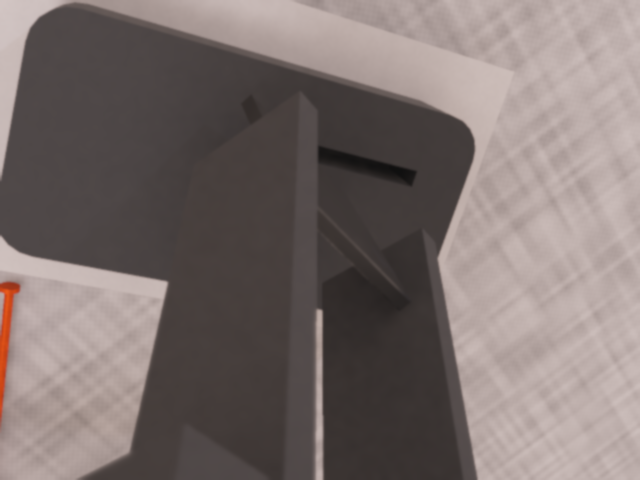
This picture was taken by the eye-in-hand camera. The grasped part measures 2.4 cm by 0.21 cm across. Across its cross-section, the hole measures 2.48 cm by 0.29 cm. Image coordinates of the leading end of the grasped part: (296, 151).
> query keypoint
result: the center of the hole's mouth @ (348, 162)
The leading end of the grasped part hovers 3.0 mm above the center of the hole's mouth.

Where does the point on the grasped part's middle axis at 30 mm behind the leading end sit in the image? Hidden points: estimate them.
(347, 244)
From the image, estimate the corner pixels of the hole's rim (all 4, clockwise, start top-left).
(279, 135), (417, 170), (411, 187), (274, 152)
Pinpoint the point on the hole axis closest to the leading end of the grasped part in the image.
(352, 166)
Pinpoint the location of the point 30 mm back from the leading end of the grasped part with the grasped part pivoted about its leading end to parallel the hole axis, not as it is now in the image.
(344, 208)
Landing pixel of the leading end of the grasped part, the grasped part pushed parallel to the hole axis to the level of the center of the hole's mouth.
(292, 147)
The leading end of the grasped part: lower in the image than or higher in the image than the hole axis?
Higher
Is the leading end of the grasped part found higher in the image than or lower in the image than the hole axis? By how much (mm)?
Higher, 3.1 mm
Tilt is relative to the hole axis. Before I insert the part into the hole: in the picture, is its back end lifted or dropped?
Dropped
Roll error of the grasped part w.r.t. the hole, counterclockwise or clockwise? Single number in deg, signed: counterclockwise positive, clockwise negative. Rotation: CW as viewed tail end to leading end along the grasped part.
-31.6
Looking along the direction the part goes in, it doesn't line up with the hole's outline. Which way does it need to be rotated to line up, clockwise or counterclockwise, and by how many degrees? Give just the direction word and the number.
counterclockwise 31.6
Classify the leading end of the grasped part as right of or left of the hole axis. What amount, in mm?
Left, 9.3 mm
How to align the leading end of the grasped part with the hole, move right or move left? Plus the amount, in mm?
Right, 9.3 mm
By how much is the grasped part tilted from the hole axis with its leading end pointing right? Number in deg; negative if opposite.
-1.0
